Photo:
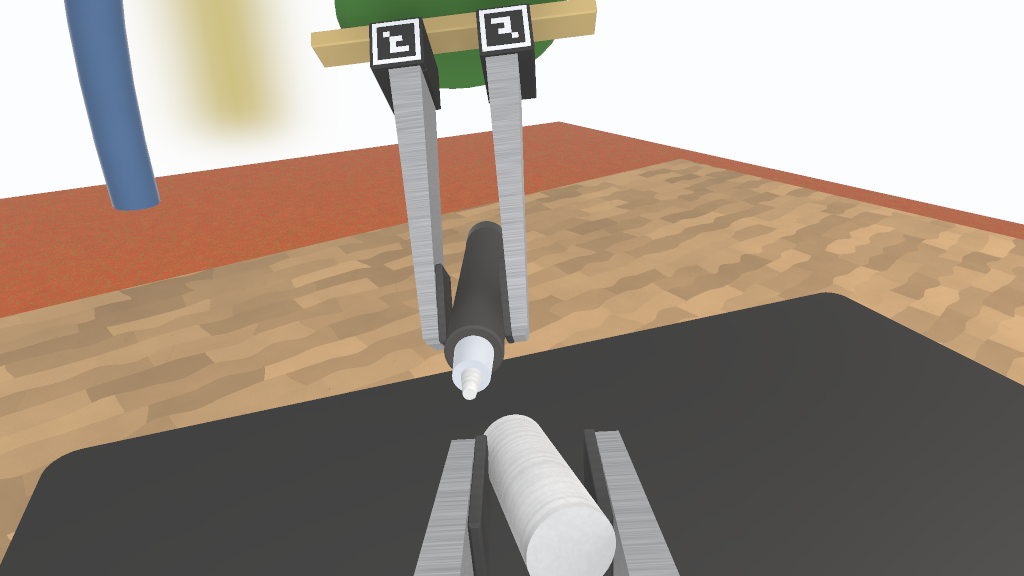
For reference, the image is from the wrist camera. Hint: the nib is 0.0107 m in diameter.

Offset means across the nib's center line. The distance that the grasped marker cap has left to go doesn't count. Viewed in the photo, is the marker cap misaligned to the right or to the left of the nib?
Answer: Right

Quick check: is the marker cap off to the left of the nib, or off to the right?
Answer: It's off to the right.

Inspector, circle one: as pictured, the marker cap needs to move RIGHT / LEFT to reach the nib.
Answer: Left

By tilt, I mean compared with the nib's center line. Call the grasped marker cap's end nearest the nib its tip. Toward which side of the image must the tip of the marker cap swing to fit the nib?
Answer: Right

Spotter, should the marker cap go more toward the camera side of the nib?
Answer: Yes

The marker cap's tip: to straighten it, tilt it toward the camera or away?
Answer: Toward, by 15°.
